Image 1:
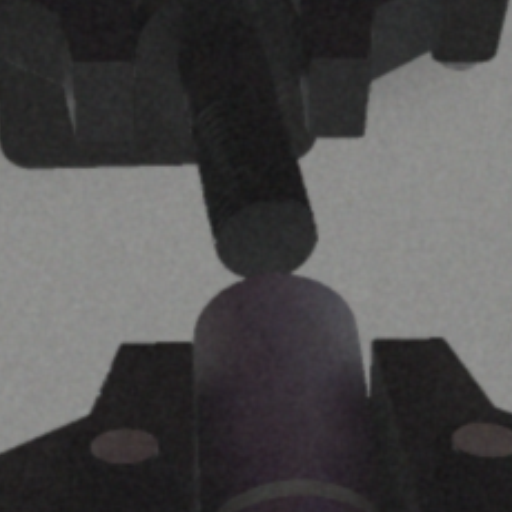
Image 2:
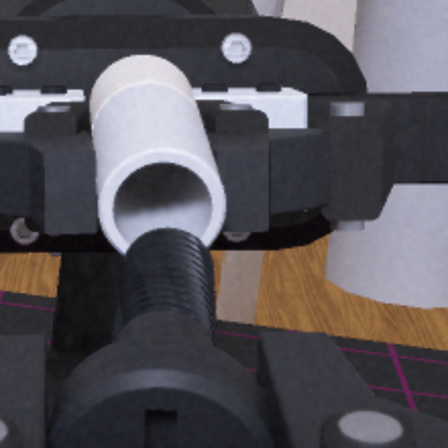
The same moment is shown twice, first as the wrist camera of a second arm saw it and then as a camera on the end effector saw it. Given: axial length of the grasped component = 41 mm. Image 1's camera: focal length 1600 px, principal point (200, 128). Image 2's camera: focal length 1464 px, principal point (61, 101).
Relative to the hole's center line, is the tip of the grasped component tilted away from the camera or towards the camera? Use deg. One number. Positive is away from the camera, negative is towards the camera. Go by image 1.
+1
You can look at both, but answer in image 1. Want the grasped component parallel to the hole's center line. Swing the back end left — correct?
no
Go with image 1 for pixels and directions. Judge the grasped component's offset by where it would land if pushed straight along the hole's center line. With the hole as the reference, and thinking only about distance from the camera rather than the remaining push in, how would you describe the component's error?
Closer to the camera than the target
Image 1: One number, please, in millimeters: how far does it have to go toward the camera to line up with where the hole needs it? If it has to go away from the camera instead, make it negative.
-2.5 mm
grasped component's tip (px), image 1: (266, 241)
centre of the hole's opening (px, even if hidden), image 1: (275, 335)
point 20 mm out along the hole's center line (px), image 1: (262, 205)
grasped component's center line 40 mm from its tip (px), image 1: (214, 32)
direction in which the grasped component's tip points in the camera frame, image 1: [0.11, 0.53, -0.84]
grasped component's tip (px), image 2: (167, 268)
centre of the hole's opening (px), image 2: (162, 209)
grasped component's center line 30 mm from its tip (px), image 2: (162, 411)
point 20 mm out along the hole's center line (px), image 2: (177, 283)
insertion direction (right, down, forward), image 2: [-0.01, -0.30, 0.95]
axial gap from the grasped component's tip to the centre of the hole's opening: 10.5 mm
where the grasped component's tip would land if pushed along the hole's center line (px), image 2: (160, 230)
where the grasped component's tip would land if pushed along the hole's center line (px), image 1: (273, 313)
